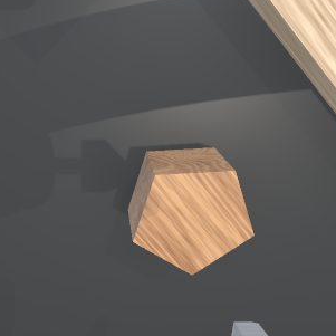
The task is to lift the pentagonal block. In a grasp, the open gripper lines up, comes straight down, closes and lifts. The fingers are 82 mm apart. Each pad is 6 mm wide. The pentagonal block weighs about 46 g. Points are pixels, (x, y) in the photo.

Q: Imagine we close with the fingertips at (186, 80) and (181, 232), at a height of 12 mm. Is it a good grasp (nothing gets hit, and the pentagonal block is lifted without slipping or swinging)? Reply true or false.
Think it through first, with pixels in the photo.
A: Way in: a finger hits the pentagonal block at (195, 254).
Answer: false
